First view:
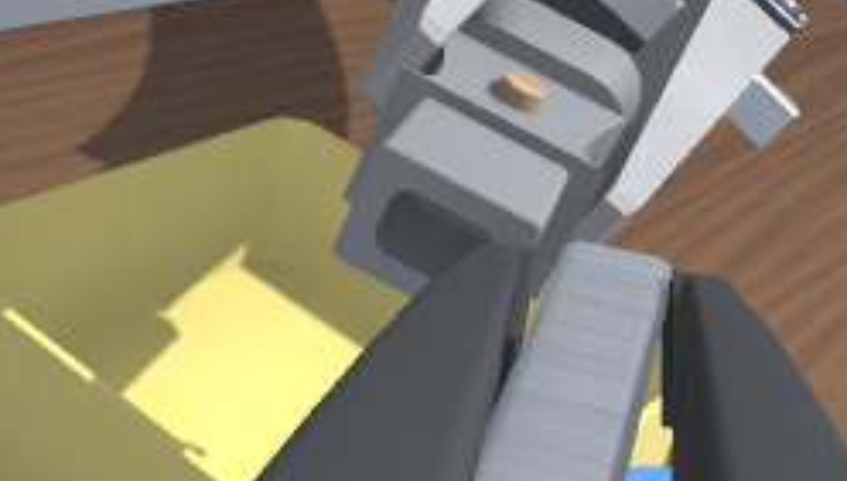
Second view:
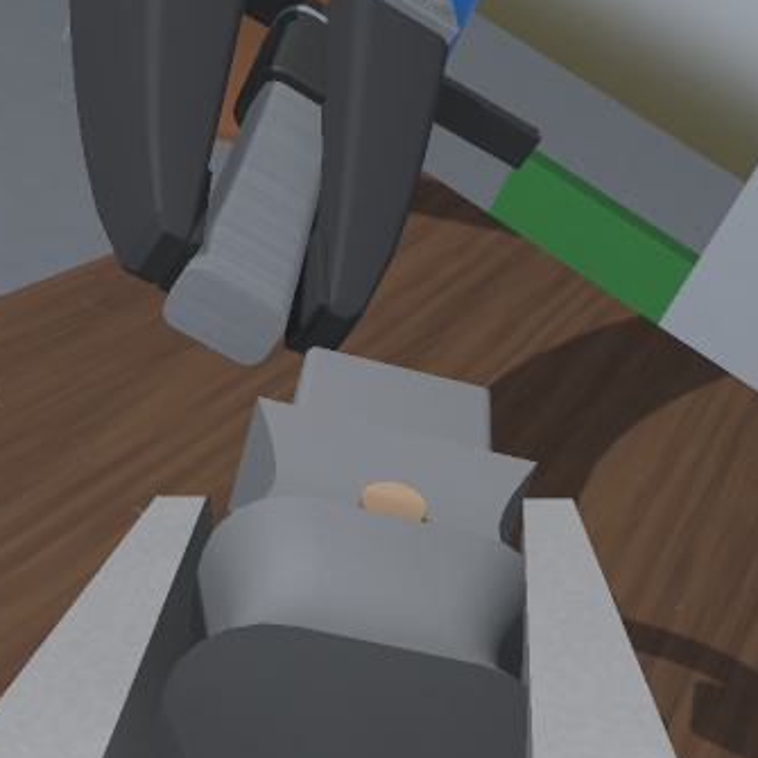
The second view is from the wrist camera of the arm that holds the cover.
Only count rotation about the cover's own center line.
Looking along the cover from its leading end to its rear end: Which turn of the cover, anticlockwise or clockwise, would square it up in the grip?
Clockwise
